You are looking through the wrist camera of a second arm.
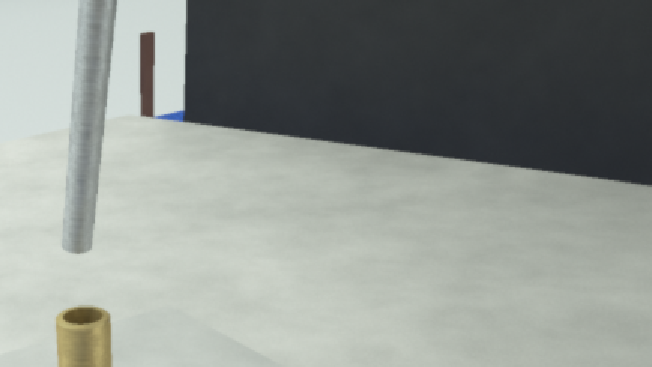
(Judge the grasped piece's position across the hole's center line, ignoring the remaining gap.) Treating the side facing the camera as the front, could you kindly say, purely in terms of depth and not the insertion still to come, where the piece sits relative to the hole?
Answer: Behind it
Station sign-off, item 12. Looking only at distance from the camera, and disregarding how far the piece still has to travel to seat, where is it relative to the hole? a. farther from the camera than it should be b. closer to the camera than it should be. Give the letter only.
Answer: a
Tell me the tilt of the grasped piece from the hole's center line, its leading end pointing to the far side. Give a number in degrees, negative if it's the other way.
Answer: 12.2
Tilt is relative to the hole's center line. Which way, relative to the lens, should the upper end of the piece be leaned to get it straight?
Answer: Away from the lens
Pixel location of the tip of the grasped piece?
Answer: x=76, y=245
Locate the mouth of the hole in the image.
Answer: x=82, y=316
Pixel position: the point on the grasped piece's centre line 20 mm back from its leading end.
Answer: x=85, y=142
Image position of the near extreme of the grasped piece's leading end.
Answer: x=76, y=253
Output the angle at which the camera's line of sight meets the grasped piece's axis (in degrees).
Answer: 59.2
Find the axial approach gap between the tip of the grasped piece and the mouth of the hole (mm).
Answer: 10.1
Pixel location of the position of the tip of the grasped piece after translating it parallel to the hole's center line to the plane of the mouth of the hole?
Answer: x=78, y=295
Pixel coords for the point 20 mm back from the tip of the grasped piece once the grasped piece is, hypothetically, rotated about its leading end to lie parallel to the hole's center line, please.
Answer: x=71, y=135
